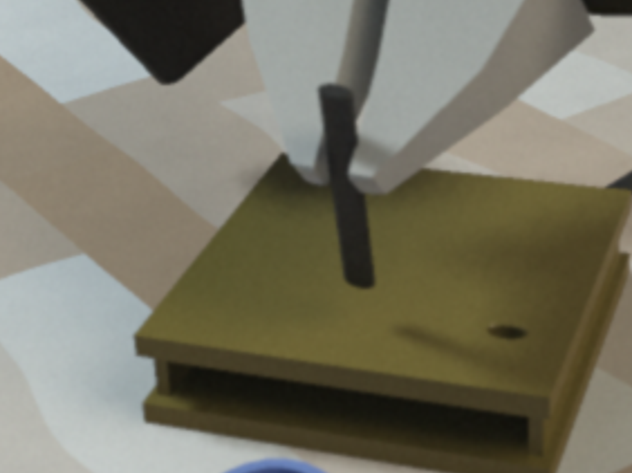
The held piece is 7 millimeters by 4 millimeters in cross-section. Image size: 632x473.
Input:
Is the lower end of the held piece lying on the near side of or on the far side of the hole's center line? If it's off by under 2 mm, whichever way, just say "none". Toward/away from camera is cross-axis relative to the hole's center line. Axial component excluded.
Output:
far side
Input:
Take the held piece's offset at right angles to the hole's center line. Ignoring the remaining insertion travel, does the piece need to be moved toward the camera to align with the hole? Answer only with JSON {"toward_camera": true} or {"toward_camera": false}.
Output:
{"toward_camera": true}
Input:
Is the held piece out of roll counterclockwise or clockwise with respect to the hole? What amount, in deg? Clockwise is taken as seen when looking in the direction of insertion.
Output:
Hard to tell from this view: probably between 14° clockwise and 13° counterclockwise. I'd look again from closer, or from another side.
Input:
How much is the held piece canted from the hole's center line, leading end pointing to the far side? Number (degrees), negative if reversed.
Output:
18
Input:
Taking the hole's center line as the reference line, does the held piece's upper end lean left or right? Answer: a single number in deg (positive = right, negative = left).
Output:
-2
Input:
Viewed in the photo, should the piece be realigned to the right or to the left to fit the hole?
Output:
Right
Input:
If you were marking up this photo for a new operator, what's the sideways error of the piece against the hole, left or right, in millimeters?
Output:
Left, 29.3 mm
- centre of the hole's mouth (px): (506, 331)
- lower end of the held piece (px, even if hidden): (359, 281)
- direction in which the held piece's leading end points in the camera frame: [0.10, 0.72, 0.68]
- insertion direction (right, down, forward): [0.06, 0.90, 0.43]
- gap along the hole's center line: 9.7 mm
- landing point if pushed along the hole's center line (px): (362, 322)
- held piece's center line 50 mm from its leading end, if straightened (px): (346, 55)
